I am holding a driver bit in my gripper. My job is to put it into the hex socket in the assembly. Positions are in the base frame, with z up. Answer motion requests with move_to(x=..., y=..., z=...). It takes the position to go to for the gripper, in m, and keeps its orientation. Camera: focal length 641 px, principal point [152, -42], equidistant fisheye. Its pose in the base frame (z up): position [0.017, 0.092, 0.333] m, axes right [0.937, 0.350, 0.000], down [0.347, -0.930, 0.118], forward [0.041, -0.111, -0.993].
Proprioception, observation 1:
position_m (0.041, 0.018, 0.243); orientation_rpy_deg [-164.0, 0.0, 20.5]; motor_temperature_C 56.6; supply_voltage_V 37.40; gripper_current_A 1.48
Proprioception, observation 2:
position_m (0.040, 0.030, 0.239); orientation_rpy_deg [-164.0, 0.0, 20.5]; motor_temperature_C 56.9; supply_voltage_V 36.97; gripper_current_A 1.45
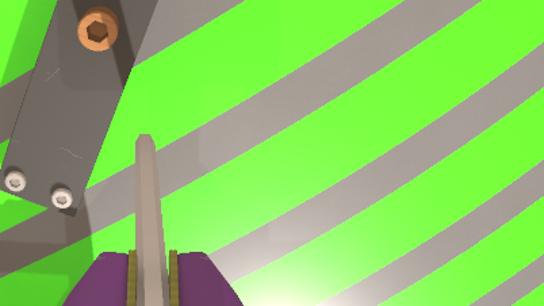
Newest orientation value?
[-164.0, 0.0, 20.5]
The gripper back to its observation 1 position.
move_to(x=0.041, y=0.018, z=0.243)
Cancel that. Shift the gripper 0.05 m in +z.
move_to(x=0.040, y=0.030, z=0.289)
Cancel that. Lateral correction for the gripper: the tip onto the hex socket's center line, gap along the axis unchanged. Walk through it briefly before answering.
Now at (0.040, 0.030, 0.239)
Move by (-0.022, 0.024, 0.000)
x: 0.040 - 0.022 = 0.018
y: 0.030 + 0.024 = 0.054
z: 0.239 + 0.000 = 0.239
Answer: move_to(x=0.018, y=0.054, z=0.239)
